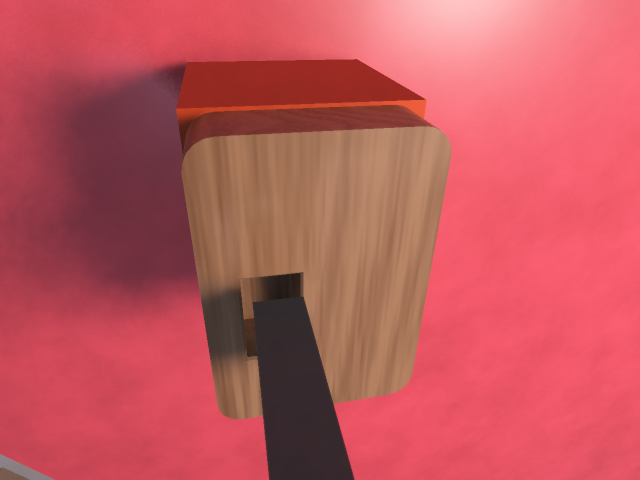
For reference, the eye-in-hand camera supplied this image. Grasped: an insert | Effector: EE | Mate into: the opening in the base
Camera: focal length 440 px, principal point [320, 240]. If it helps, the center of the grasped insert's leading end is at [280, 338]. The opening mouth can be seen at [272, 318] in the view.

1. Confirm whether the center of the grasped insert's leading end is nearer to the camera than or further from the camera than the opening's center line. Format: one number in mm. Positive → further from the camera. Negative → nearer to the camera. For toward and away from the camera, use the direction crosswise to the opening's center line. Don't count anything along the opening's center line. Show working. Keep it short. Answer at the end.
Tip at [280, 338], opening at [272, 318]
Gap along the axis ≈ 12.7 mm
Pushed straight in, it lands at [275, 315]
Its miss has a component of 2.9 px nearer to the camera
Scale that way ≈ 2.05 px/mm
Offset = 2.9 / 2.05 = 1.4 mm
So: -1.4

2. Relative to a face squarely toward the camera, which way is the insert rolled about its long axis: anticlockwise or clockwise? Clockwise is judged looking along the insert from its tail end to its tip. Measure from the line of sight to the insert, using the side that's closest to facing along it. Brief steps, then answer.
Across its tip, its midline runs from [256, 341] to [304, 335]
Square to the camera, that would run from [256, 343] to [304, 334]
So it's rolled about 5° clockwise
So: Clockwise

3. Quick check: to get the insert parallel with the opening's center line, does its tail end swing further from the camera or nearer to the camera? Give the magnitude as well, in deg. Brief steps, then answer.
Tip at [280, 338]
50 mm back along its center line: [302, 469]
If it were straight, that would be at [307, 476]
The difference has a component of 8.1 px nearer to the camera
At about 2.28 px/mm, that's 8.1 / 2.28 = 3.6 mm
Its tail end leans asin(3.6 / 50) = 4° that way, so its tip points further from the camera
So: Further, 4 degrees
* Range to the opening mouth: 16.7 cm
